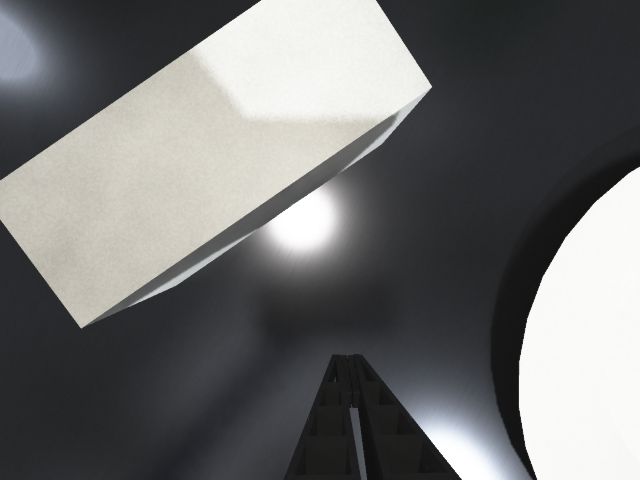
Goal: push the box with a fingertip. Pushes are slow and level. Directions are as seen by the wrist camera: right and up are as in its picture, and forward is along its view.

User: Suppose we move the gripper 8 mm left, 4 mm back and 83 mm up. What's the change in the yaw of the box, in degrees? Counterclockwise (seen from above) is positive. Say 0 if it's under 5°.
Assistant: 18

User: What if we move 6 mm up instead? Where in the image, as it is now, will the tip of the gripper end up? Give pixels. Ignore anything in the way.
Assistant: [346, 343]
